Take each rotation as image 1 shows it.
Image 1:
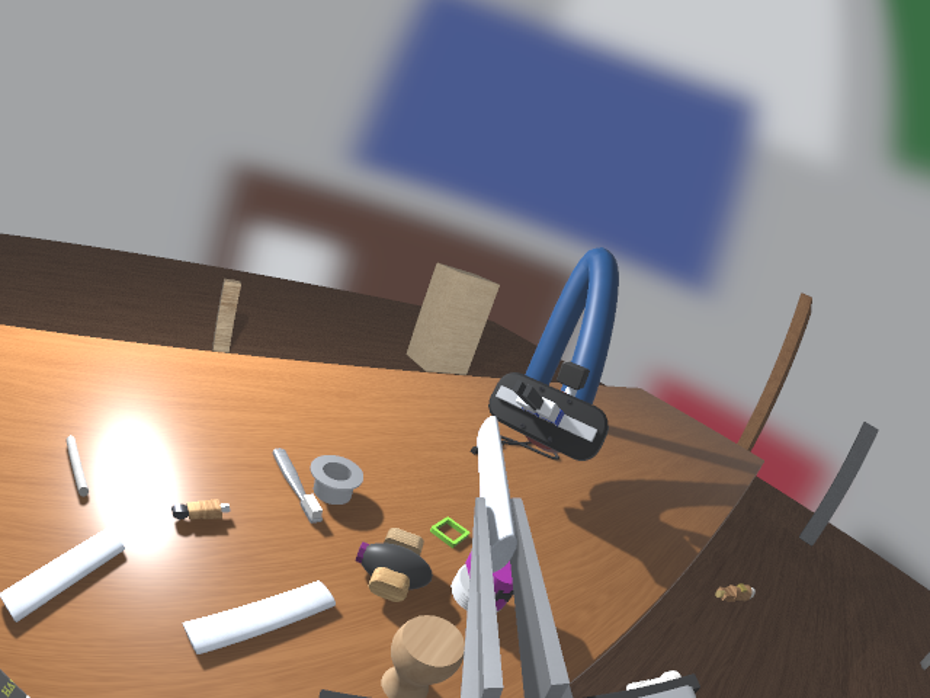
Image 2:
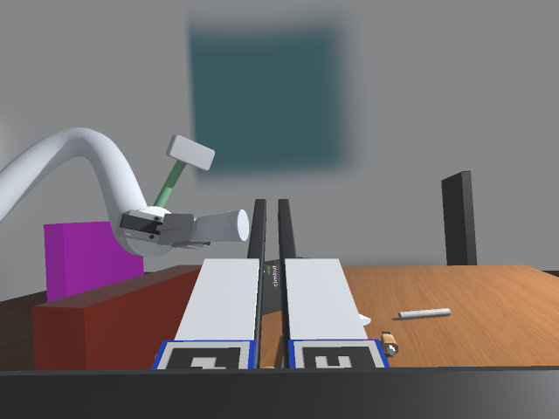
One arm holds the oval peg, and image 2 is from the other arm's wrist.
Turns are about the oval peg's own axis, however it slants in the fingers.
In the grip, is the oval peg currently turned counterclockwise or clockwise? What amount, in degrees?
Clockwise, 17 deg
